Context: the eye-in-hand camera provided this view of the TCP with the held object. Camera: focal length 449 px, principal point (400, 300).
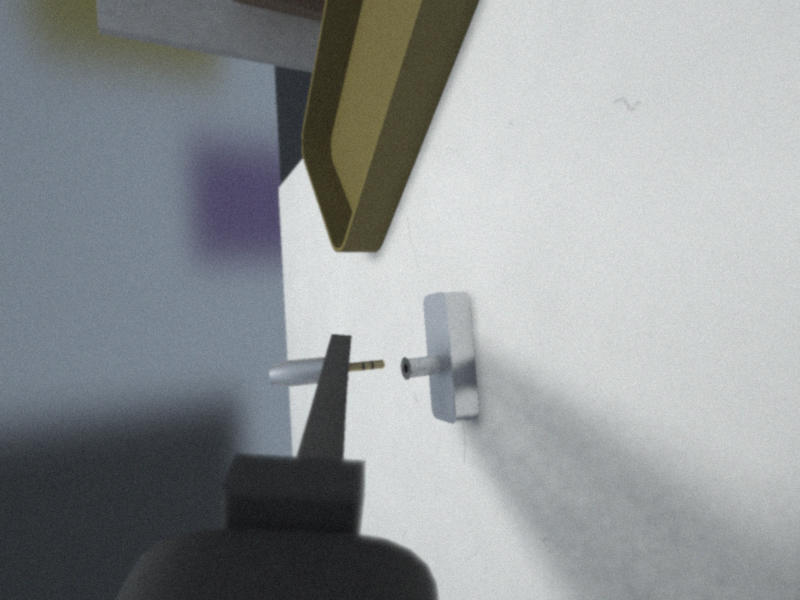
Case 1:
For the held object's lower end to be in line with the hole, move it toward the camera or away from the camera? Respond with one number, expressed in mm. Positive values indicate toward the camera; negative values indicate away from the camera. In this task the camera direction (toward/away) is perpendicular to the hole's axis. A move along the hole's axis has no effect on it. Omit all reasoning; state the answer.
-1
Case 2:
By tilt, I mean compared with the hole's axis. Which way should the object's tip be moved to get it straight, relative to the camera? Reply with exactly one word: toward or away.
away
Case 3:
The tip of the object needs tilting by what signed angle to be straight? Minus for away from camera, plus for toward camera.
-19°
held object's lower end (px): (384, 363)
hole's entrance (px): (405, 368)
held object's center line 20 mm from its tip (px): (331, 369)
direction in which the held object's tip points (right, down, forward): [0.99, -0.08, 0.14]
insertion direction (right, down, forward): [0.89, -0.05, 0.44]
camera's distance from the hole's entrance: 17.9 cm
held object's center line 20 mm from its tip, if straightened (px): (334, 369)
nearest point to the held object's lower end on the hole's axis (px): (384, 371)
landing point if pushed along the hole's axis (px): (406, 361)
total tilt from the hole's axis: 19°
